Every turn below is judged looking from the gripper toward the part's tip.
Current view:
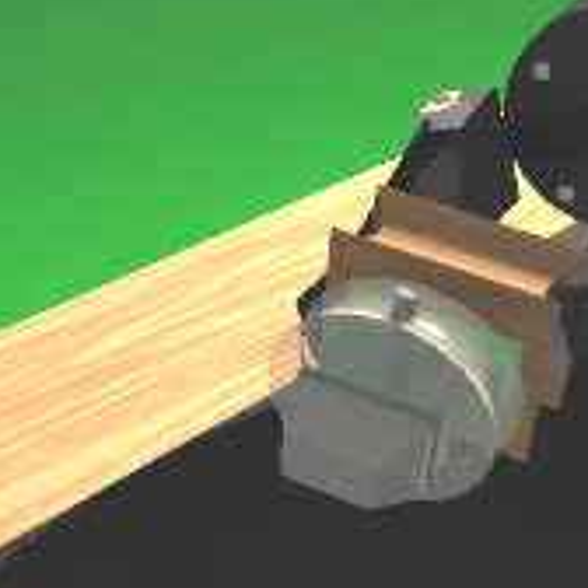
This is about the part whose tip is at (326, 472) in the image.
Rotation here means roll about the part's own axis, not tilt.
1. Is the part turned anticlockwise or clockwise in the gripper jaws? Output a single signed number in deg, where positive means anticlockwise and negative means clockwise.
23
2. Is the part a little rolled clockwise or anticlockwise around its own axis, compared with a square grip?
anticlockwise
